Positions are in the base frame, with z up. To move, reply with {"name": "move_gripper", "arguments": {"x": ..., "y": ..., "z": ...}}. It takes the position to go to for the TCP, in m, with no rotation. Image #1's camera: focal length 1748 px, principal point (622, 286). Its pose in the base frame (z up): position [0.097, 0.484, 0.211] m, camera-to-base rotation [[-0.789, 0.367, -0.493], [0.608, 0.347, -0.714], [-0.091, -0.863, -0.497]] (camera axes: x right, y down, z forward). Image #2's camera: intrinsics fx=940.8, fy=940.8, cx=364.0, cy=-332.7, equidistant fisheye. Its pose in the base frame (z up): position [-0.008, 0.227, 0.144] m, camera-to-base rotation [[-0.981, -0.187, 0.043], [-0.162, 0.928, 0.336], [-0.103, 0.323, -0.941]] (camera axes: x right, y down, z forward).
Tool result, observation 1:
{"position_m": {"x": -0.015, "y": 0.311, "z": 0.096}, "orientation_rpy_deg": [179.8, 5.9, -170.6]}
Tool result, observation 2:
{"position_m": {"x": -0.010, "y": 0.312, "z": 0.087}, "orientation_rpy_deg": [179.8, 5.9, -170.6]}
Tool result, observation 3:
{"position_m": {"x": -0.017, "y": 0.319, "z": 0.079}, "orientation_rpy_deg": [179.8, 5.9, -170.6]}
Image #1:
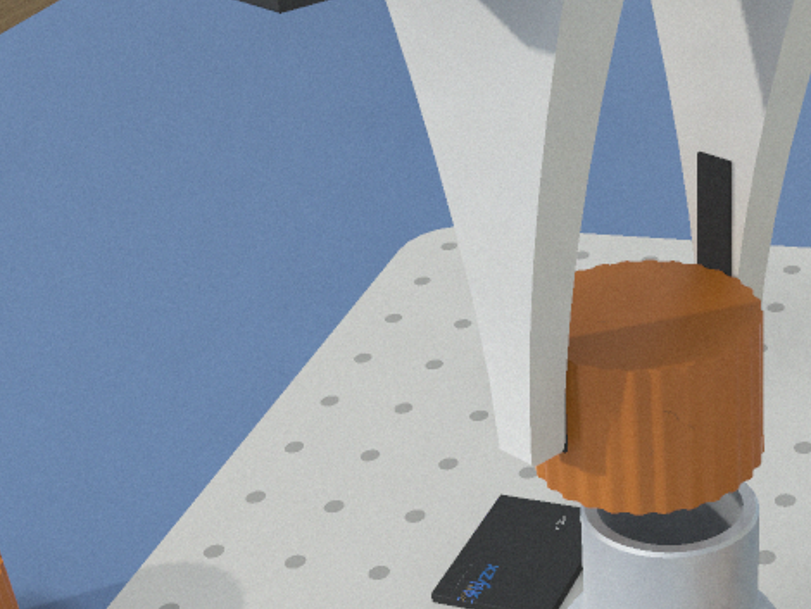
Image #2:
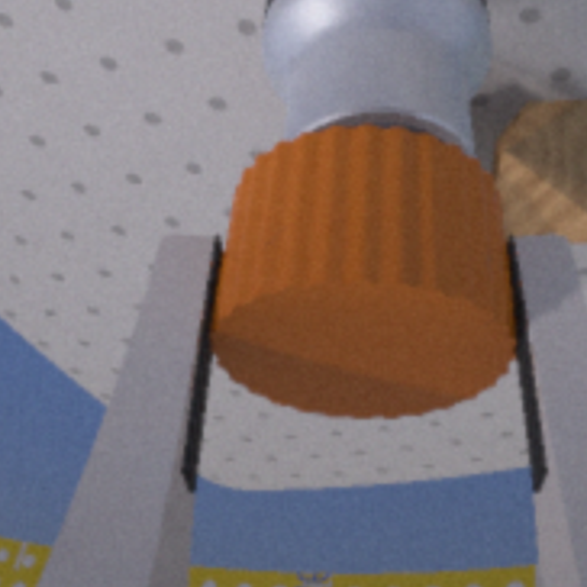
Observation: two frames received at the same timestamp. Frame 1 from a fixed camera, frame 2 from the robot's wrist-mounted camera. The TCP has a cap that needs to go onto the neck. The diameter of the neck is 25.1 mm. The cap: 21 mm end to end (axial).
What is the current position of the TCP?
{"x": -0.017, "y": 0.319, "z": 0.079}

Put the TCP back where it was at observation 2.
{"name": "move_gripper", "arguments": {"x": -0.010, "y": 0.312, "z": 0.087}}
